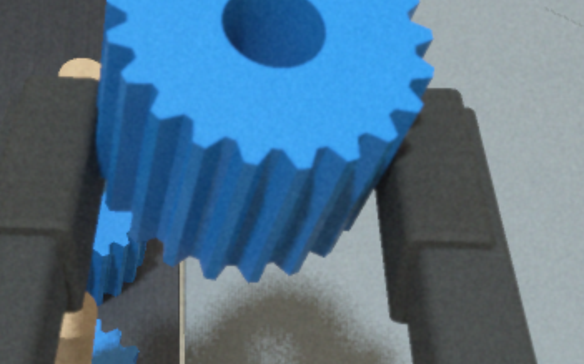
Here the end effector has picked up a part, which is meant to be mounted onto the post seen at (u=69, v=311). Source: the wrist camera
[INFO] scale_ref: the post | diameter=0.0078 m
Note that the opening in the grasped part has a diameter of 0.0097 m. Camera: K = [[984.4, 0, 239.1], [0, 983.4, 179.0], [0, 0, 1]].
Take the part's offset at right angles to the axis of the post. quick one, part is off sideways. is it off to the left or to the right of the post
to the right

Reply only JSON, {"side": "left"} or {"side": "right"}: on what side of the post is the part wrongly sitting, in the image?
{"side": "right"}

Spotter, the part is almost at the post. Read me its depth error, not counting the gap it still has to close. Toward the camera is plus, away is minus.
-4.6 mm
